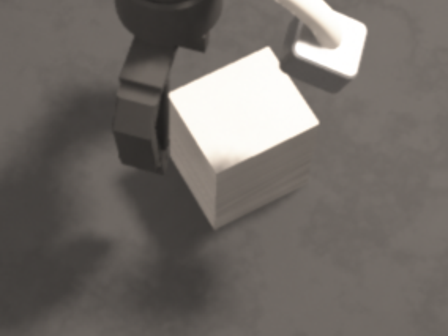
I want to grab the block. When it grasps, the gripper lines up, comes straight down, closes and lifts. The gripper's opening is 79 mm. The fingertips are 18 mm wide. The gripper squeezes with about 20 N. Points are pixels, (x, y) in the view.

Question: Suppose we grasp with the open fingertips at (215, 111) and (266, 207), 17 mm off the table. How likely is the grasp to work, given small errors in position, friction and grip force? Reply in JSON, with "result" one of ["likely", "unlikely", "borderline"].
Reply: {"result": "likely"}
